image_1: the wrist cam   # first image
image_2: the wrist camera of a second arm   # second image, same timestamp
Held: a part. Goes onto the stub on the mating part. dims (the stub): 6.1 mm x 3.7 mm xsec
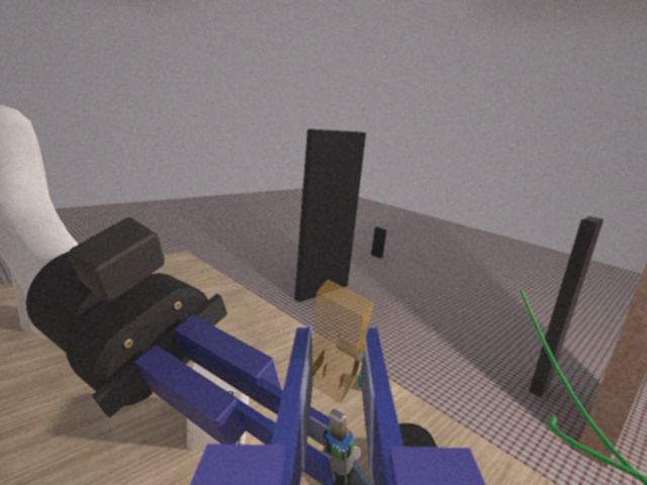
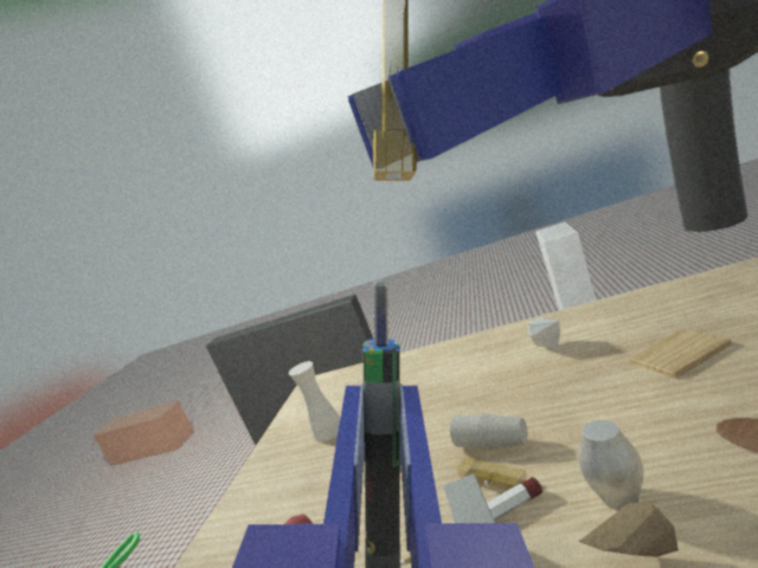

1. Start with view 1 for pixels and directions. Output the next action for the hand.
Swing the part's tail end 6° left and 5° to the far side, pivoting on its leading end. Roll it 2° clockwise, as seen from its tail end. Shift the part 1 mm right and 3 mm to the far side. Then slide it straight on.

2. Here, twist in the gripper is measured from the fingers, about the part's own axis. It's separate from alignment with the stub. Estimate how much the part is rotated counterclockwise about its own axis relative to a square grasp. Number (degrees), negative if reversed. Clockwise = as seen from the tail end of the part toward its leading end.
-31

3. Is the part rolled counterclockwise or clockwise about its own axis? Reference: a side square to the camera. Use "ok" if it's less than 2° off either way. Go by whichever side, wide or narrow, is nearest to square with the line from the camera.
clockwise

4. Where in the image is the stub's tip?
(337, 414)

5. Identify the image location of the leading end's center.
(332, 382)

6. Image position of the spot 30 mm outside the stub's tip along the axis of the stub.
(335, 368)

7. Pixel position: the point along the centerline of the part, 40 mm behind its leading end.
(343, 308)

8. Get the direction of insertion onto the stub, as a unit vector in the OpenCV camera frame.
[0.04, 0.79, 0.61]

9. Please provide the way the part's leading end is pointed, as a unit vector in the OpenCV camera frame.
[-0.06, 0.74, 0.67]

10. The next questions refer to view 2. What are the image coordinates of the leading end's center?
(394, 176)

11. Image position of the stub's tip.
(380, 281)

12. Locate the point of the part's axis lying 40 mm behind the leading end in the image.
(394, 16)

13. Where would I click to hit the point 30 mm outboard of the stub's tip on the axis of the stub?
(380, 163)

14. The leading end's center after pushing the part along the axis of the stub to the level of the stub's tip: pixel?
(394, 280)

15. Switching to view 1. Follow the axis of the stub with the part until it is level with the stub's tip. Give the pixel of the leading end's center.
(334, 422)

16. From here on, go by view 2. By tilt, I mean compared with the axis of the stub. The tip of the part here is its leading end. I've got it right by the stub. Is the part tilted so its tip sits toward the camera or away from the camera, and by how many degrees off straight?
Tip toward the camera, 7°

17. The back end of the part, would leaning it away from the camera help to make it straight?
No
